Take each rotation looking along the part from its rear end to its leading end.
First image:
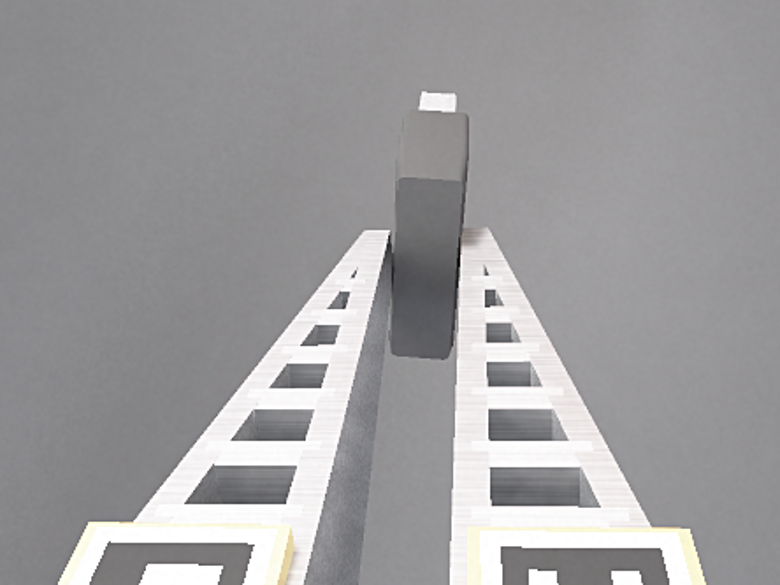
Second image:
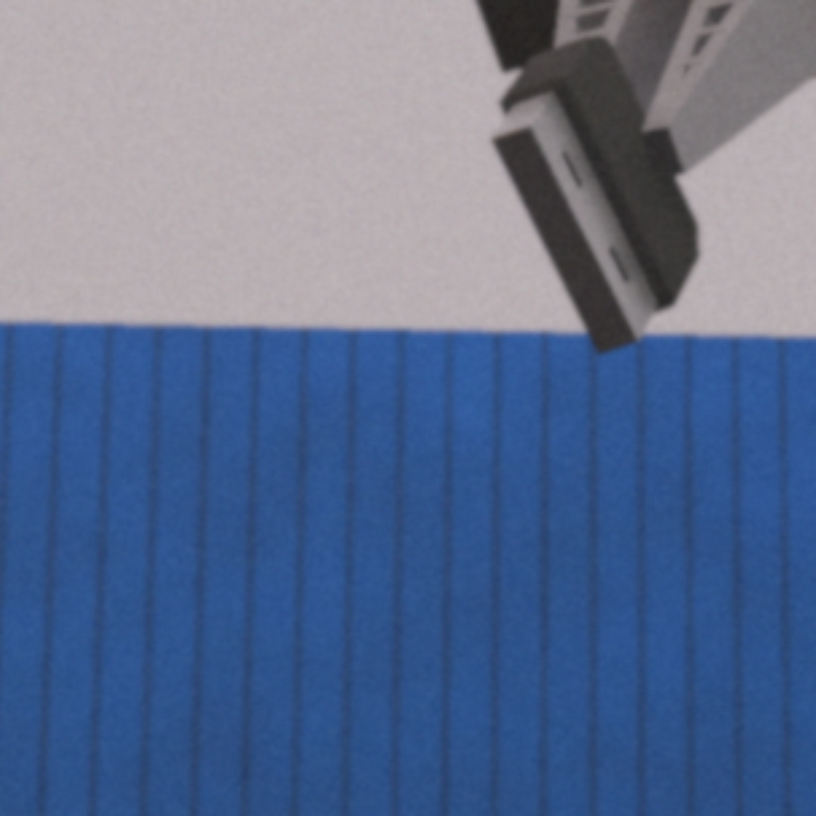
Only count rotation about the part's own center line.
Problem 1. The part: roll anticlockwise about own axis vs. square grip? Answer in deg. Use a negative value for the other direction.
-6
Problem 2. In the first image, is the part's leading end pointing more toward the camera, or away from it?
away
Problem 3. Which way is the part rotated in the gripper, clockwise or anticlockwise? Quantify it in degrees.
6° clockwise
